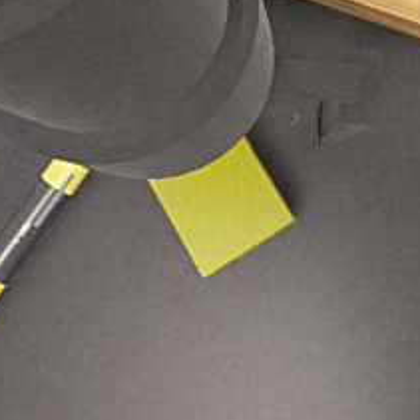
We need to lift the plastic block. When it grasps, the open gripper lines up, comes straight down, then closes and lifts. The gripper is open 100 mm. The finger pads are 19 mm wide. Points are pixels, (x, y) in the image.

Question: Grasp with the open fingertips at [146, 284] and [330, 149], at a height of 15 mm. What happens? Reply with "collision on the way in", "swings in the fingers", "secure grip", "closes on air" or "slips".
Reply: secure grip
